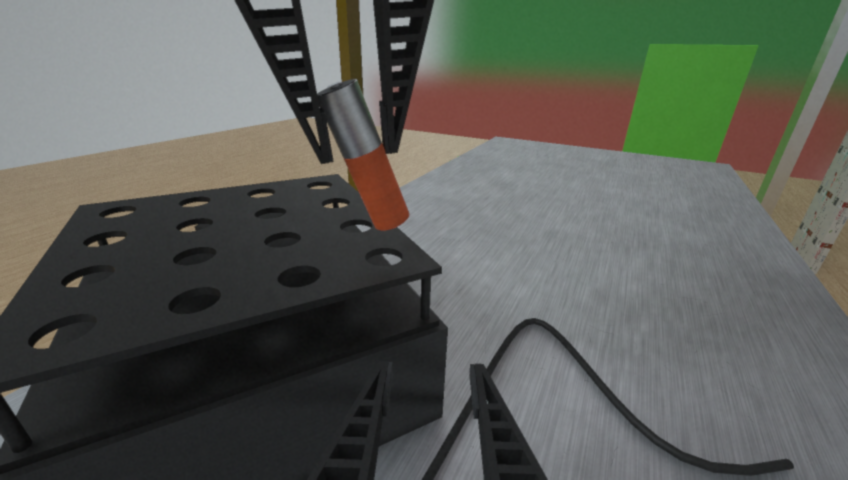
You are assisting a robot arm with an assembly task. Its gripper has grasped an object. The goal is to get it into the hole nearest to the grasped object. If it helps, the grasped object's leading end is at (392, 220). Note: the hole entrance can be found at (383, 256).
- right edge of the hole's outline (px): (402, 256)
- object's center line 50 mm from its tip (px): (350, 122)
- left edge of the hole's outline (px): (365, 257)
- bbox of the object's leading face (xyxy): [375, 210, 409, 231]
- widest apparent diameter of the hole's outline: 38 px
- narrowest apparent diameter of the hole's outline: 18 px
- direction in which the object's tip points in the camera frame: [0.31, 0.80, 0.52]
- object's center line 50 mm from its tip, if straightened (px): (390, 114)
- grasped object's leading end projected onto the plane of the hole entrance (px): (392, 251)
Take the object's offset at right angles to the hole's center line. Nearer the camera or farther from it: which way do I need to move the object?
Nearer the camera.
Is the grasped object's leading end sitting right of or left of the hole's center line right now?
right
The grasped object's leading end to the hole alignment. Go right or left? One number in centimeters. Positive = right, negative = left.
-0.5
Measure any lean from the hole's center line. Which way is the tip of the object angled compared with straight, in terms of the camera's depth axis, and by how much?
Away from the camera, 5°
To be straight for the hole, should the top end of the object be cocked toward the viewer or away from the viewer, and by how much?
Away from the viewer, 5°
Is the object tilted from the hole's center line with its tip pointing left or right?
right
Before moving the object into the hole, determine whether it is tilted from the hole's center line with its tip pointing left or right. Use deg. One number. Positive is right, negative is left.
+20
